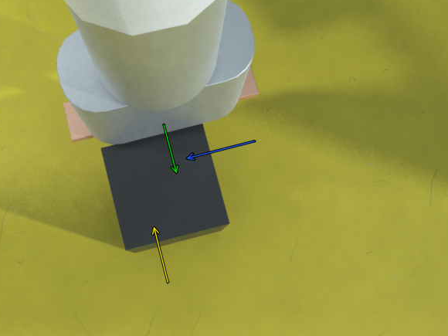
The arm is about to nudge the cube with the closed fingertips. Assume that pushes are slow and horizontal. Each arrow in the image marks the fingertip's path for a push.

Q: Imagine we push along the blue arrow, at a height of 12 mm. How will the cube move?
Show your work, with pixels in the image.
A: The push goes from (254, 141) to (187, 158).
In the image, it goes mostly left.
The center of mass is at (165, 193).
The push's line passes above the center of mass.
Pushing left, above the center of mass, turns it counterclockwise.
Answer: It slides, and turns counterclockwise by about 20° (seen from above).
